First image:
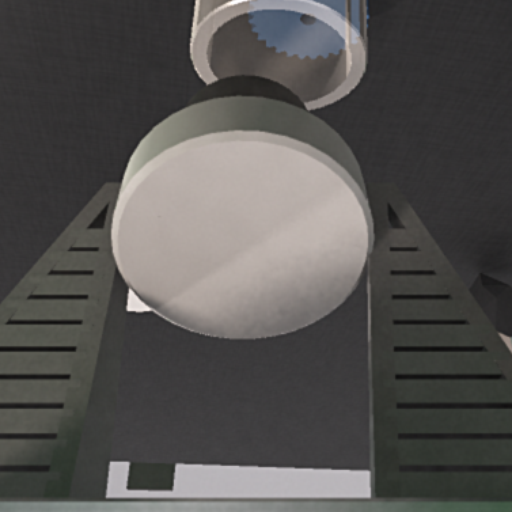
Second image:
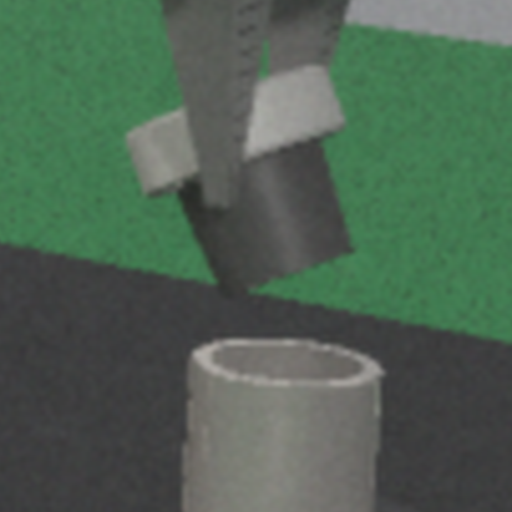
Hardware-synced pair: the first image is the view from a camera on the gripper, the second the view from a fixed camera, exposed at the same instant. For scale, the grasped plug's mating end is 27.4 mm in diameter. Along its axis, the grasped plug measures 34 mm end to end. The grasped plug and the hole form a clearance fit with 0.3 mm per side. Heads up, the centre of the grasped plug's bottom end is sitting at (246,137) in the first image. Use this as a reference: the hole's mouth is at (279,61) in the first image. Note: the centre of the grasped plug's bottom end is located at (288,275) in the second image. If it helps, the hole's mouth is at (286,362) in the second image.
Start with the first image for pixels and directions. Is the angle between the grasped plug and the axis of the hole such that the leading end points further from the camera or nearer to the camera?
Further
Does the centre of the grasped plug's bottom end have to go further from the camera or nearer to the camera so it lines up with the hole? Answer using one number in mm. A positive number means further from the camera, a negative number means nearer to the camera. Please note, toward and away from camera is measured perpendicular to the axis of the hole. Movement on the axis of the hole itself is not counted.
-2
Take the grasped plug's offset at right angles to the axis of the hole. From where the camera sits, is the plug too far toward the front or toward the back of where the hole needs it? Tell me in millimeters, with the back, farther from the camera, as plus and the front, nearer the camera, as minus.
+2 mm
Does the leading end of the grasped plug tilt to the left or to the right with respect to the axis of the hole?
Left
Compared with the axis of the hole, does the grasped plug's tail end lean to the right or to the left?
Right
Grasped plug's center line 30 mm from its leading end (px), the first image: (245,234)
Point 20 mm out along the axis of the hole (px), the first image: (275,146)
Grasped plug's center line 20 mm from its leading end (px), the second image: (249,170)
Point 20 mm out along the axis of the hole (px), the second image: (293,255)
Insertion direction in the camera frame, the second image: [-0.04, 0.99, 0.16]
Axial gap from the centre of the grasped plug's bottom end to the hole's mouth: 17 mm
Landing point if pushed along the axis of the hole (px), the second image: (282,369)
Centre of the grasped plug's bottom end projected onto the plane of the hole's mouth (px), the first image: (252,63)
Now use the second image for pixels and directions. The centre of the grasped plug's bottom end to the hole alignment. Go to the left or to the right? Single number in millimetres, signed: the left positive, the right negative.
-1
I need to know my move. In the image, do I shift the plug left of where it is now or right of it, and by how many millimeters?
Right of it, 1 mm
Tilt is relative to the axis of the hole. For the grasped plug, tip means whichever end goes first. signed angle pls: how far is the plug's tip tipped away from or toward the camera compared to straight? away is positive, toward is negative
-13°
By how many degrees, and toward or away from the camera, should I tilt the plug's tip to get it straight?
13 degrees, away from the camera.
